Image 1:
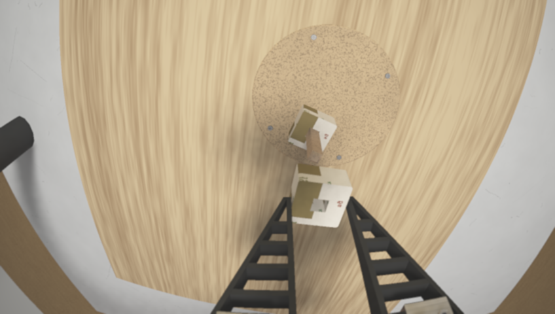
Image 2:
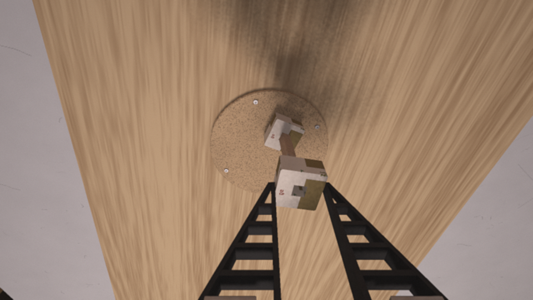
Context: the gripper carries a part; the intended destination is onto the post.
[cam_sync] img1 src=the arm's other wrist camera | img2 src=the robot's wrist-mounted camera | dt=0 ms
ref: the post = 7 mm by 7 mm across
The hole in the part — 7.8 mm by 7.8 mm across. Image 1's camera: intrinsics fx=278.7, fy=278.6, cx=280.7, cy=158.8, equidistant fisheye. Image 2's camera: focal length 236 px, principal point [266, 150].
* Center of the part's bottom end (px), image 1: [316, 187]
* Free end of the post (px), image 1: [315, 158]
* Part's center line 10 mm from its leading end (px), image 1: [318, 199]
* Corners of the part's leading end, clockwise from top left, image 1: [297, 162], [347, 170], [333, 209], [287, 203]
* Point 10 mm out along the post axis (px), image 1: [316, 167]
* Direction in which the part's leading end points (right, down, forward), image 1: [0.00, -0.50, 0.87]
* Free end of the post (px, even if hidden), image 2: [290, 159]
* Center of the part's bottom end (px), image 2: [296, 175]
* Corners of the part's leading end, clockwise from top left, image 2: [279, 154], [322, 160], [311, 194], [271, 188]
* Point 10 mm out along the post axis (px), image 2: [292, 167]
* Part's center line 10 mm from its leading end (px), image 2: [298, 185]
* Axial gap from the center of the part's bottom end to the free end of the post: 25 mm
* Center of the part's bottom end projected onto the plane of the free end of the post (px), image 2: [290, 154]
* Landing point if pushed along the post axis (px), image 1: [314, 163]

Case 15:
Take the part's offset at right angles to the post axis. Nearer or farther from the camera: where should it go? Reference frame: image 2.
farther

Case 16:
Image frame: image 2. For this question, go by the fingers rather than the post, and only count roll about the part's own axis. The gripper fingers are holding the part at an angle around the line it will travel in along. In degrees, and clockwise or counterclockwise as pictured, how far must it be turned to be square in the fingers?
10 degrees, counterclockwise

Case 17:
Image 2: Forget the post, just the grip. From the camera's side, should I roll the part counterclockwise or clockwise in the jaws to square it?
counterclockwise

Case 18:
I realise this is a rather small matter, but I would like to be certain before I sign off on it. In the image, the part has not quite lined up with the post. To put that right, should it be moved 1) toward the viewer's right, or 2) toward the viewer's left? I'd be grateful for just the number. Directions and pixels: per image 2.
2

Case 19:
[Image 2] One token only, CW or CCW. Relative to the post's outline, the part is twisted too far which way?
CCW

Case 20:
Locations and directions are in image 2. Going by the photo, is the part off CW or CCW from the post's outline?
It's off 14° CCW.

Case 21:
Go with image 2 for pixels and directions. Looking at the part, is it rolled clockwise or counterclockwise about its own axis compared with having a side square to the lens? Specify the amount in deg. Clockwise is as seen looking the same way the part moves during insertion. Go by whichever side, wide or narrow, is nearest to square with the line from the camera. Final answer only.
22° clockwise

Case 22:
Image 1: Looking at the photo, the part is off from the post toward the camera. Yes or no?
No

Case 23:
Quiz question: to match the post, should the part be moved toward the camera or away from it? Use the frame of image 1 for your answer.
Toward it
